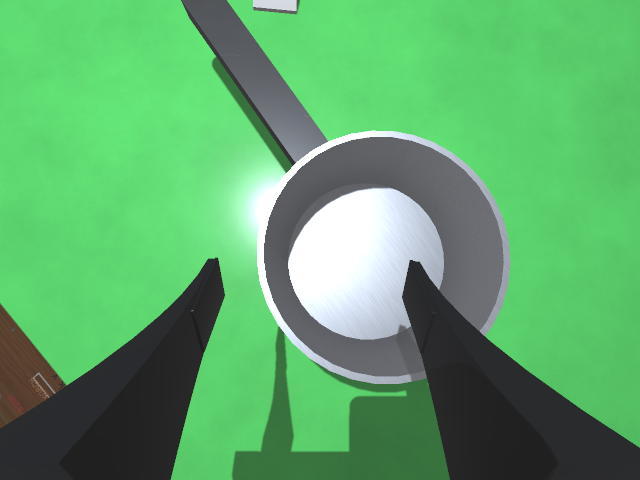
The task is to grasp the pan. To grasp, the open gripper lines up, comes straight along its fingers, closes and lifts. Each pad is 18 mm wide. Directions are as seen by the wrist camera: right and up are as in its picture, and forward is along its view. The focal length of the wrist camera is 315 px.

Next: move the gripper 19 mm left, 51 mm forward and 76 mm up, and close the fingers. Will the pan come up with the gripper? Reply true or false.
false

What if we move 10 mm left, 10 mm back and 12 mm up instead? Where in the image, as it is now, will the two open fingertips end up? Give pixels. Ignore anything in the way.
(183, 243) and (384, 246)

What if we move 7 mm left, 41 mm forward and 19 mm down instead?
(234, 306) and (369, 307)

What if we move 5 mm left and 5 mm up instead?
(208, 263) and (392, 266)

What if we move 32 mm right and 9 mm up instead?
(309, 252) and (492, 255)
